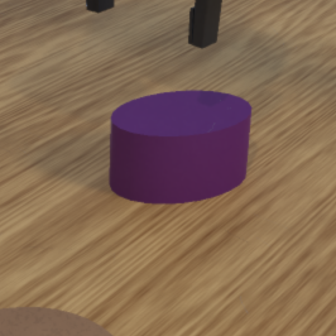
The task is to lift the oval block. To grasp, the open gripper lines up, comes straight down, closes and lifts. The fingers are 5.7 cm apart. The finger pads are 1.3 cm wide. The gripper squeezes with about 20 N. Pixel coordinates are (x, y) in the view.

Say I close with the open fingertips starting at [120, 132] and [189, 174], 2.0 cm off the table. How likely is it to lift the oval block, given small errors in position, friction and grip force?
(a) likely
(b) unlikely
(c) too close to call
a
